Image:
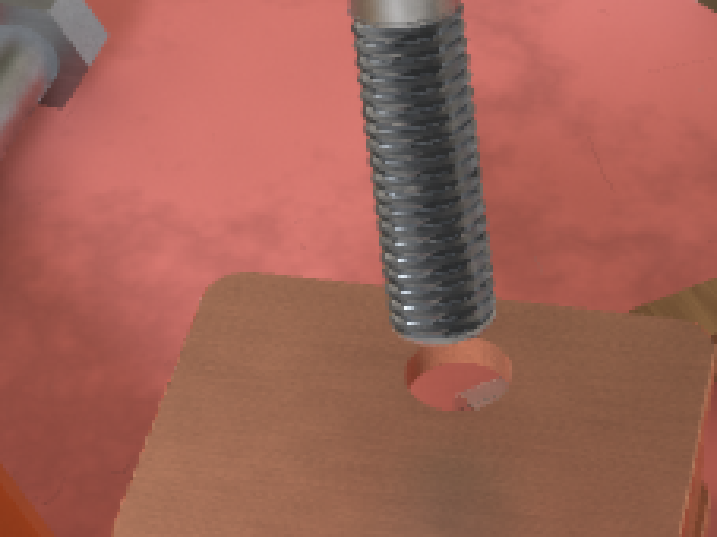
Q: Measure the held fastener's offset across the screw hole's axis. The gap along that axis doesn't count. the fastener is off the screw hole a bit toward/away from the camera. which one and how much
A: toward, 10.3 mm
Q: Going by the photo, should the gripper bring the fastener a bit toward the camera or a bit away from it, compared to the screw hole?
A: A bit away from the camera, 10.3 mm.
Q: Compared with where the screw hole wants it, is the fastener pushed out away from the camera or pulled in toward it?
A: Pulled in
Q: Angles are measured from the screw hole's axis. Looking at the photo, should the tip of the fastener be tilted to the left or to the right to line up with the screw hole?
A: To the left.
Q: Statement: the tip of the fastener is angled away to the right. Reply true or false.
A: true
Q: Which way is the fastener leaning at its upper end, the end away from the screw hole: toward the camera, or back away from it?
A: Back away from it
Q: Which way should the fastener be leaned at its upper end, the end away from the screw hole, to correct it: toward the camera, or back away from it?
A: Toward the camera
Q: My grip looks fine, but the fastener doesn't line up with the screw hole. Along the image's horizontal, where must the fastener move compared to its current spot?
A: To the right of it.
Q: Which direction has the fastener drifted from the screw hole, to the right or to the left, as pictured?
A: It has drifted to the left.
